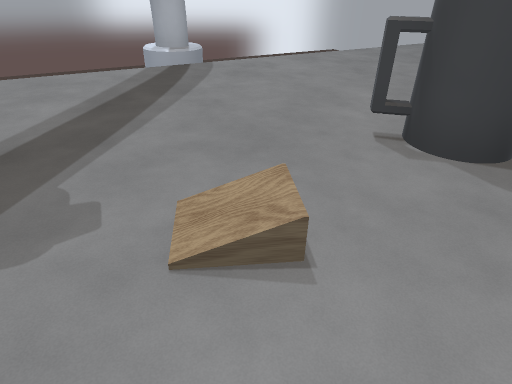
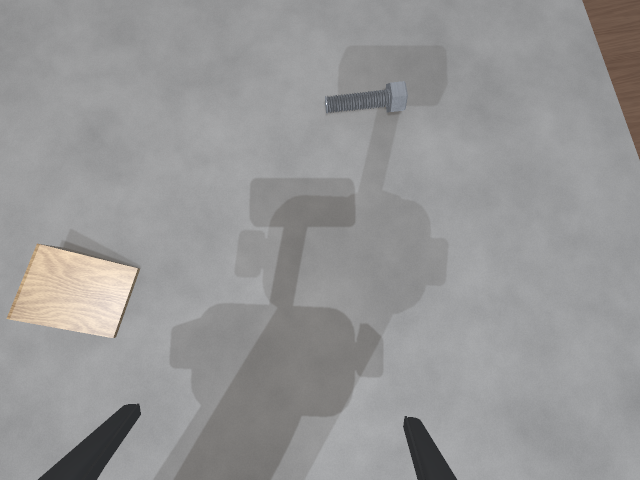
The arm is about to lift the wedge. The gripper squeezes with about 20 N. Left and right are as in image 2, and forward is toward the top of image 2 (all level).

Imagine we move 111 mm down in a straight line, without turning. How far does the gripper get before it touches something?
About 95 mm
